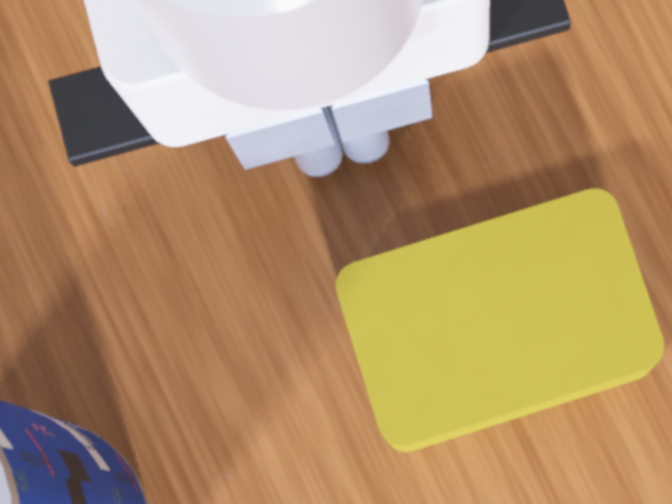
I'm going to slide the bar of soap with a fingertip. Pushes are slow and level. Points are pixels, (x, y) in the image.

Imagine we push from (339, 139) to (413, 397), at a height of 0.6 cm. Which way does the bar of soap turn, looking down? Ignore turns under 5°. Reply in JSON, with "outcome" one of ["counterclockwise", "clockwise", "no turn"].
{"outcome": "counterclockwise"}
